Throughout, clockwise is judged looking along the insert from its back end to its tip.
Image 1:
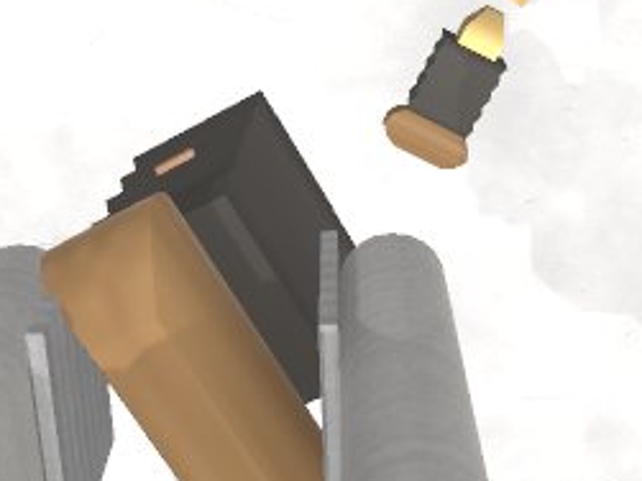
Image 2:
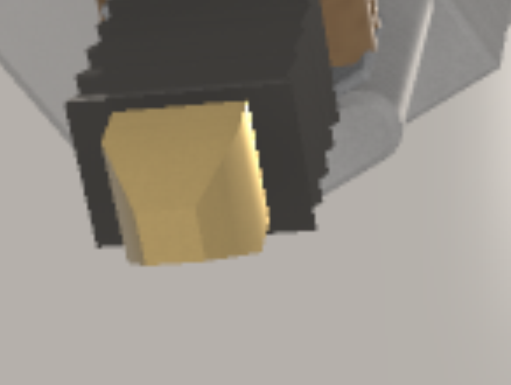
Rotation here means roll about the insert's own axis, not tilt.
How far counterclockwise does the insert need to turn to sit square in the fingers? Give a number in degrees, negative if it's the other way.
-28
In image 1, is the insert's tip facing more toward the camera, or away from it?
away
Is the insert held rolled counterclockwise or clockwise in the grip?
counterclockwise
